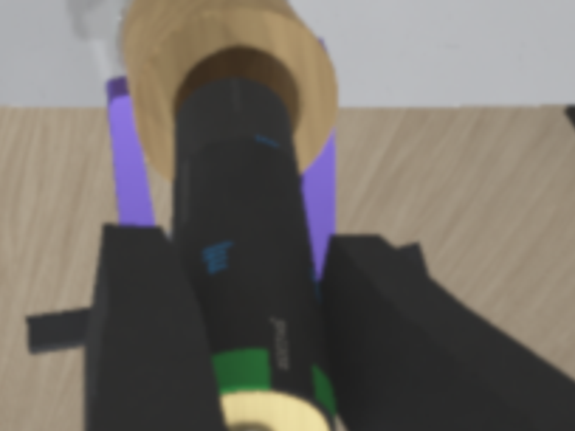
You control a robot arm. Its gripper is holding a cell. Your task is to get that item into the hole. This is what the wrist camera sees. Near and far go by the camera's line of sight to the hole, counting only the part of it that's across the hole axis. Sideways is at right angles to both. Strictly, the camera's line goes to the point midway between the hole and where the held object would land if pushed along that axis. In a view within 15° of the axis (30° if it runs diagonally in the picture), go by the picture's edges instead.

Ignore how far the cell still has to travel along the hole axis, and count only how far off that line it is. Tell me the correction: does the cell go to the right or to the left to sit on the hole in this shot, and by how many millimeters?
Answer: To the right, 2.3 millimeters
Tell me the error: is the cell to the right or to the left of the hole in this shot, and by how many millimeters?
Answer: To the left, 2.3 millimeters
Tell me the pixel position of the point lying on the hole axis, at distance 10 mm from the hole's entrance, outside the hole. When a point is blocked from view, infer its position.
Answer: [248, 130]
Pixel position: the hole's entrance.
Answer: [238, 108]
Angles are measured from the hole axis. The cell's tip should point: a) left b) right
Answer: a
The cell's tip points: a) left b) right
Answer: b
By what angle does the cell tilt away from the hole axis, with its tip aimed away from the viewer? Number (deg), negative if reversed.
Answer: -5
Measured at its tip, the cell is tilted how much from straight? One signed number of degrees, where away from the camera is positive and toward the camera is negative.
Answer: -5°
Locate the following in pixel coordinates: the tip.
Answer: [232, 128]
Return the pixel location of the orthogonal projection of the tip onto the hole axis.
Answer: [242, 119]
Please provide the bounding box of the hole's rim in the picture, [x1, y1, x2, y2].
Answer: [175, 47, 300, 166]
